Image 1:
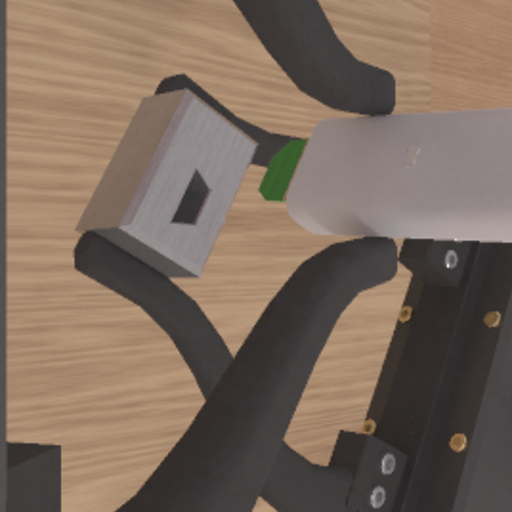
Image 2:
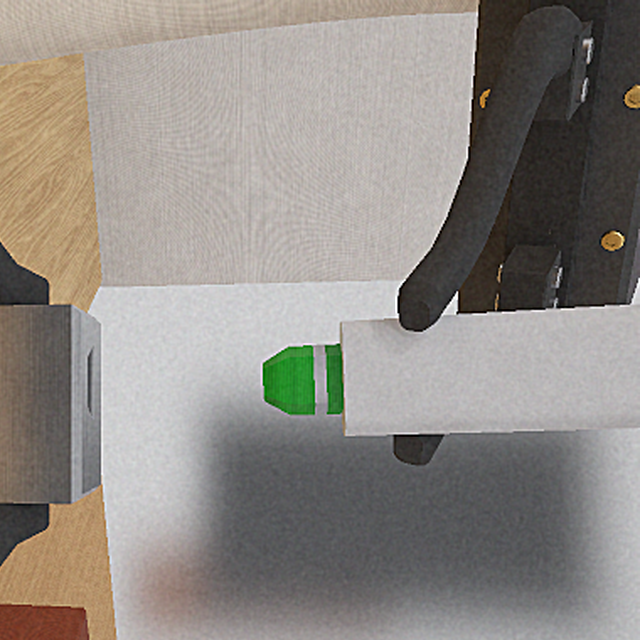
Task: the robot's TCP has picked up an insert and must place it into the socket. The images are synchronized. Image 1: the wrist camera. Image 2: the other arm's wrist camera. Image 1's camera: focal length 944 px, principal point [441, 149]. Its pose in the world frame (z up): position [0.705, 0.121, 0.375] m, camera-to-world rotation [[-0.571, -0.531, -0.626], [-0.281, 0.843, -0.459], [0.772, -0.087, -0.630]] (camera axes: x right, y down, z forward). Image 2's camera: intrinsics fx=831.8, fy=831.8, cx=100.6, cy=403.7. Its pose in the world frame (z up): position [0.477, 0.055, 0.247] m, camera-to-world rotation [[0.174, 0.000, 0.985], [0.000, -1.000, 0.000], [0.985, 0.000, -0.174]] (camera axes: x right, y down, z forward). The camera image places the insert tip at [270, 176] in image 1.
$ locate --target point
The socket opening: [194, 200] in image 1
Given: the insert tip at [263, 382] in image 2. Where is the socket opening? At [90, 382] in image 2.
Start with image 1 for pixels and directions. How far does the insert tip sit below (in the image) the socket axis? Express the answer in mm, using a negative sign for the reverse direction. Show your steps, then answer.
Leading end at [270, 176], socket at [194, 200]
Gap along the axis ≈ 28.1 mm
Pushed straight in, it lands at [172, 186]
Its miss has a component of 15.6 px toward the top of the picture
Scale that way ≈ 5.21 px/mm
Offset = 15.6 / 5.21 = 3.0 mm
Final answer: -3.0
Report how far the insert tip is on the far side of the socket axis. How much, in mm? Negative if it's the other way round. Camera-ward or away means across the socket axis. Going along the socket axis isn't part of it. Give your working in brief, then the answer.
Image 1: leading end at [270, 176], socket at [194, 200]
Image 2: leading end at [263, 382], socket at [90, 382]
Let g be the gap along the axis, d the offset away from image 1's camera, and s the offset downward in image 1
s ≈ -3.0 mm
In image 1 it looks 12.9 mm out along the axis: 0.59 g + 0.81 d + 0.01 s = 12.9
In image 2 it looks 28.6 mm out along the axis: 0.98 g - 0.16 d - 0.1 s = 28.6
Solving: g = 28.1 mm, d = -4.5 mm
Final answer: -4.5
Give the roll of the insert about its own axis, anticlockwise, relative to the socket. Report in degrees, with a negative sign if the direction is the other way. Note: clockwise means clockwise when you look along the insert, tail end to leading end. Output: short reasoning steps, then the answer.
Across its leading end, its midline runs from [263, 192] to [276, 161]
Matched to the socket, that would run from [262, 192] to [277, 161]
So it's rolled about 1° anticlockwise
Final answer: 1
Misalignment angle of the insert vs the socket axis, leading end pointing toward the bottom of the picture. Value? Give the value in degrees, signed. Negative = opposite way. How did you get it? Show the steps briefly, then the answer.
Leading end at [270, 176]
30 mm back along its center line: [404, 175]
If it were straight, that would be at [400, 163]
The difference has a component of 12.1 px toward the bottom of the picture
At about 6.59 px/mm, that's 12.1 / 6.59 = 1.8 mm
Its tail end leans asin(1.8 / 30) = 3° that way, so its leading end points toward the top of the picture
Final answer: -3
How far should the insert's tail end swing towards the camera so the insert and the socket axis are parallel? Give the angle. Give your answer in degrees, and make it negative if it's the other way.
1
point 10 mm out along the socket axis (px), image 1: [226, 197]
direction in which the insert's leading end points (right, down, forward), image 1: [-0.79, 0.03, 0.61]
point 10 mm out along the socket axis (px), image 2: [150, 382]
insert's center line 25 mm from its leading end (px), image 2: [423, 375]
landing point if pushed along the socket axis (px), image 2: [96, 382]
